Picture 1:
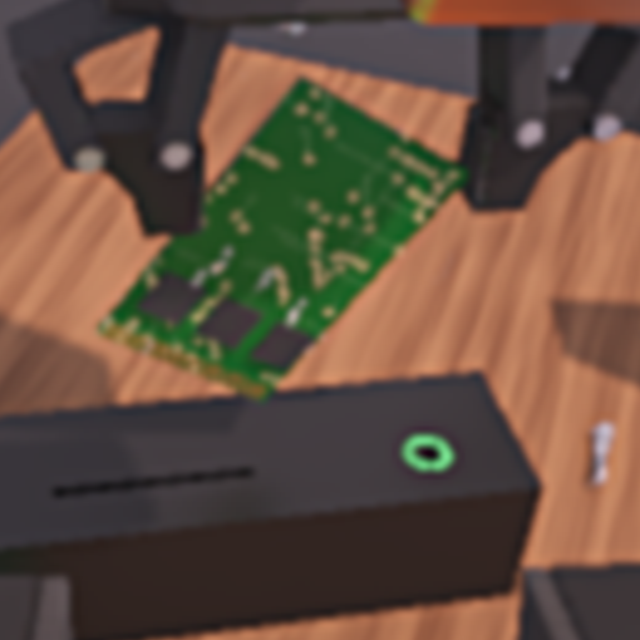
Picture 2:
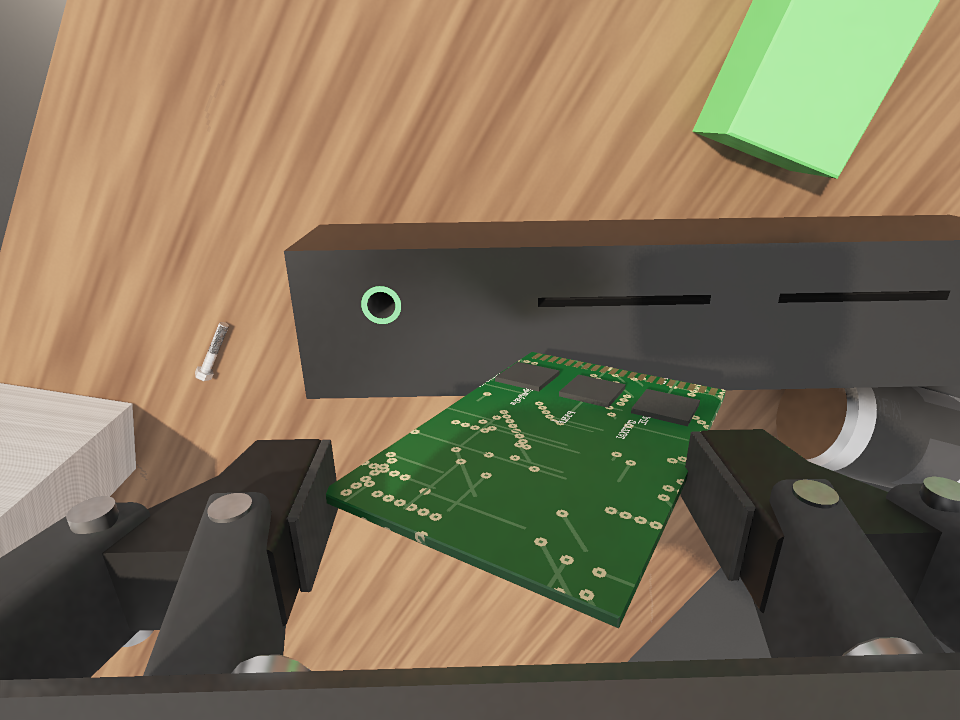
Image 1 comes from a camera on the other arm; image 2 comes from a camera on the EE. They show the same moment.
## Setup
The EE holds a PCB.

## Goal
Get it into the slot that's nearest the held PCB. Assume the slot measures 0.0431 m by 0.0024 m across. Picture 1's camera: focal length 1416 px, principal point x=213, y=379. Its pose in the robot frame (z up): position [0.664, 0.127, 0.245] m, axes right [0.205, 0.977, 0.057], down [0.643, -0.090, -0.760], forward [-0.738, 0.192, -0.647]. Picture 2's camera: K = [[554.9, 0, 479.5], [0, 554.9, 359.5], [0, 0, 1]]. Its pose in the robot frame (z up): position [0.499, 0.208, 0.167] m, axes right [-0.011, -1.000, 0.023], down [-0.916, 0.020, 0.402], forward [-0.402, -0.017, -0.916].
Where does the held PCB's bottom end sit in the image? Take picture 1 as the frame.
x=181, y=367
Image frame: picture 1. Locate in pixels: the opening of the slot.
x=154, y=482
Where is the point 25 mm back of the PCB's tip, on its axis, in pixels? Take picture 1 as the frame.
x=254, y=282
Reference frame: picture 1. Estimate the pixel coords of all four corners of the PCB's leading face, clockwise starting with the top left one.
x=95, y=329, x=260, y=396, x=261, y=402, x=96, y=335
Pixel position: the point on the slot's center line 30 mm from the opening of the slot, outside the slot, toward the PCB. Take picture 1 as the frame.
x=159, y=373
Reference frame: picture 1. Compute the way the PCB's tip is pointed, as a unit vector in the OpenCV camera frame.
[-0.58, 0.66, 0.48]
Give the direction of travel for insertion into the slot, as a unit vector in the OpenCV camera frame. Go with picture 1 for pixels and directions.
[-0.06, 0.76, 0.65]
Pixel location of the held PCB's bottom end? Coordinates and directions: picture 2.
x=620, y=372
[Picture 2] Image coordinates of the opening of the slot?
x=624, y=300
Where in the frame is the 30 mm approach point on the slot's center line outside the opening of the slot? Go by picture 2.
x=663, y=346
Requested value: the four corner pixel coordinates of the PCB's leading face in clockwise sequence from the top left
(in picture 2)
x=533, y=351, x=724, y=389, x=723, y=396, x=532, y=358
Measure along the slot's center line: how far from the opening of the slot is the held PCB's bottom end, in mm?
24 mm
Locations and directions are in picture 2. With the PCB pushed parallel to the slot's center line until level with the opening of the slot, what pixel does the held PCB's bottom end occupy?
x=596, y=333
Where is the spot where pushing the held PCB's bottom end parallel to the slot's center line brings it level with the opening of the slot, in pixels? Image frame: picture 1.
x=177, y=451
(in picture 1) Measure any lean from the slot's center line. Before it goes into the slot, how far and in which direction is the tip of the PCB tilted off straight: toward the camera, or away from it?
5° toward the camera
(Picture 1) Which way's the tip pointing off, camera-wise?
Toward the camera.
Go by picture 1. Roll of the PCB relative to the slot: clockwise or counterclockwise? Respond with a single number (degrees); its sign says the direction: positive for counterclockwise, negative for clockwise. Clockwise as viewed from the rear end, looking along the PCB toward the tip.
0
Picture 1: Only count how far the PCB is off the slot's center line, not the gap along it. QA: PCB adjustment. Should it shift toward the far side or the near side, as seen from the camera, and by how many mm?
Near side, 10 mm
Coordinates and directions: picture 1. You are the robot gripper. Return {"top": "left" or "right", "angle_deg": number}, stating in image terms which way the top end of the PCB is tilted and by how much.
{"top": "right", "angle_deg": 32}
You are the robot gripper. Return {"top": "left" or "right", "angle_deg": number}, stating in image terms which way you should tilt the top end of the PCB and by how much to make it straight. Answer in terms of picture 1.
{"top": "left", "angle_deg": 32}
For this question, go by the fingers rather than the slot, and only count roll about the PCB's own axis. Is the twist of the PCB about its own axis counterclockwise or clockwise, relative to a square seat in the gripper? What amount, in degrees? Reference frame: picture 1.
1° clockwise
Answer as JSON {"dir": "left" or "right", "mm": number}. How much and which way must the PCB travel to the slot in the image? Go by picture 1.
{"dir": "left", "mm": 4}
